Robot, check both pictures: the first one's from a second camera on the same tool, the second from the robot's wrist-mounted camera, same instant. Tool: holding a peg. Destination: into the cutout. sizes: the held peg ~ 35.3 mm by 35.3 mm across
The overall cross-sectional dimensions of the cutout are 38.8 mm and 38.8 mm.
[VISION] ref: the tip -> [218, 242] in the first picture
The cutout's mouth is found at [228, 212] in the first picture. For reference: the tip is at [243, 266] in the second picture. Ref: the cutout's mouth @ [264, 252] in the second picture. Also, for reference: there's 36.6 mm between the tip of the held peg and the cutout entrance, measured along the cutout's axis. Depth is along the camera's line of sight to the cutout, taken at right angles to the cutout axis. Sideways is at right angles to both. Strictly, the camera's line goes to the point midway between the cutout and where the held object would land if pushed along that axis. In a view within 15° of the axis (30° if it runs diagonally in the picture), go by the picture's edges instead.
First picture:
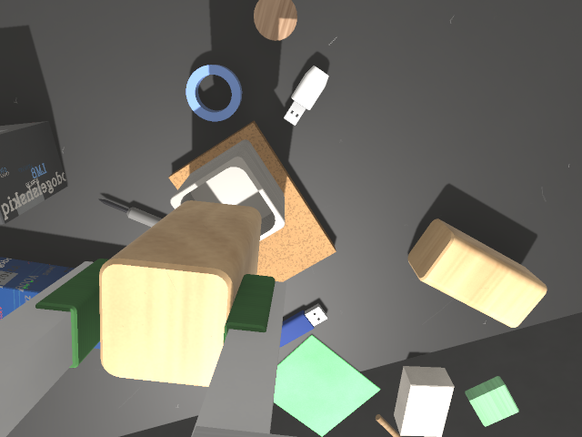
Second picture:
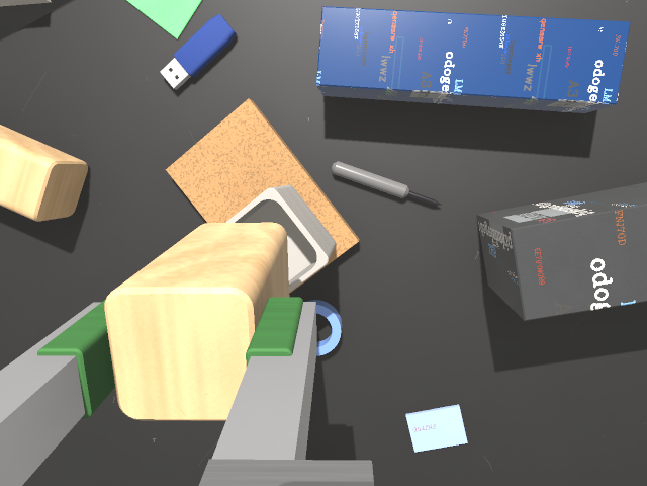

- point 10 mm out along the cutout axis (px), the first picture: [225, 219]
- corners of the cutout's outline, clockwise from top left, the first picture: [174, 201], [238, 161], [280, 223], [219, 260]
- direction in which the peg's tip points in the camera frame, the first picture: [0.03, -0.25, 0.97]
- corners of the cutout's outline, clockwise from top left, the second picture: [207, 244], [271, 192], [323, 260], [259, 308]
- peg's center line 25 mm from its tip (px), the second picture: [228, 288]
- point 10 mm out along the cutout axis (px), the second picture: [259, 255]
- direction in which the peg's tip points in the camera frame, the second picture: [0.03, -0.25, 0.97]
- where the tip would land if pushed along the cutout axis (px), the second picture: [264, 251]
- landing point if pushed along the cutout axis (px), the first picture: [228, 213]
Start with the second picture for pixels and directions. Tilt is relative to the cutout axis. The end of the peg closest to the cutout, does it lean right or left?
It leans left.
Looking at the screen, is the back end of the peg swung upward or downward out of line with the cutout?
downward
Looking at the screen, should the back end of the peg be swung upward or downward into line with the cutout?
upward
